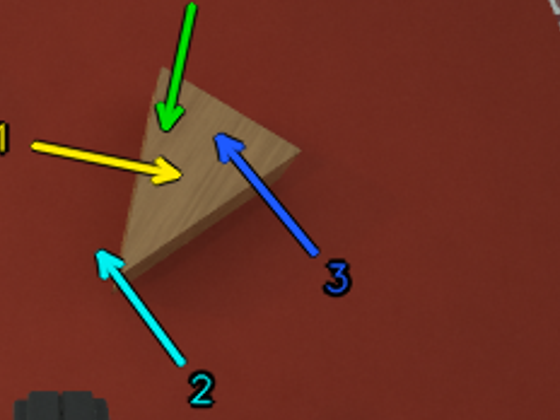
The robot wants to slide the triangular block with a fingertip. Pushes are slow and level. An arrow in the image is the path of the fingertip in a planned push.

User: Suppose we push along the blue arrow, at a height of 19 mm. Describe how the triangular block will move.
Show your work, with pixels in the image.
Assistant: The push goes from (314, 252) to (220, 138).
In the image, it goes mostly up.
The center of mass is at (187, 177). Projected to the push's height, it's at (189, 172).
The push's line passes right of the center of mass.
Pushing up, right of the center of mass, turns it counterclockwise.
Answer: It slides, and turns counterclockwise by about 40° (seen from above).
